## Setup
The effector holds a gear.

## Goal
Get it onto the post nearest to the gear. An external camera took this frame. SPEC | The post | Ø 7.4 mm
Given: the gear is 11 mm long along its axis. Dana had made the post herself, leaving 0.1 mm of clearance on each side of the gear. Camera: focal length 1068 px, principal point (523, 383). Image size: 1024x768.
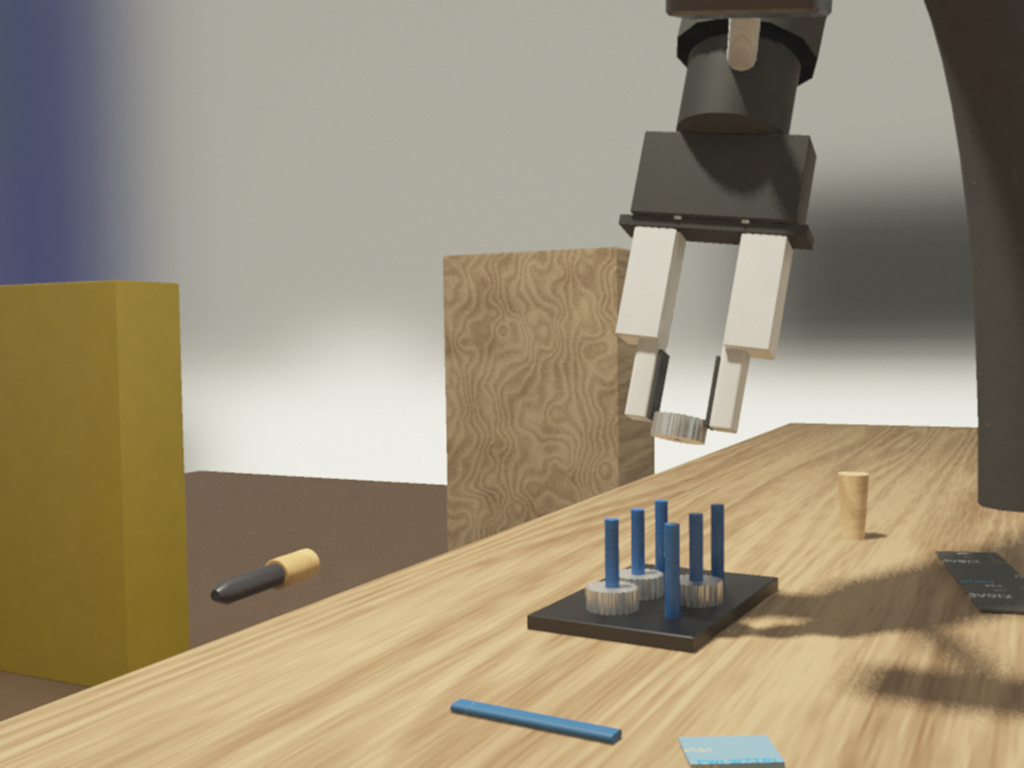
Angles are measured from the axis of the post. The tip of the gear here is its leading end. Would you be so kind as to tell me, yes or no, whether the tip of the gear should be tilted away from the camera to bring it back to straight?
Yes

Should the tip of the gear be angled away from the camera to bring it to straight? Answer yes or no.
yes

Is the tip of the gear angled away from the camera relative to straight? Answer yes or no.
no

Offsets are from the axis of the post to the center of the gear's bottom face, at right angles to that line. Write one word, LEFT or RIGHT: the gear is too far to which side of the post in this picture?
RIGHT

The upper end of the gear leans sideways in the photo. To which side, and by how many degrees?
Right, 10.3°

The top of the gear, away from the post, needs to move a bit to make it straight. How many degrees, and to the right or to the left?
10.3° to the left
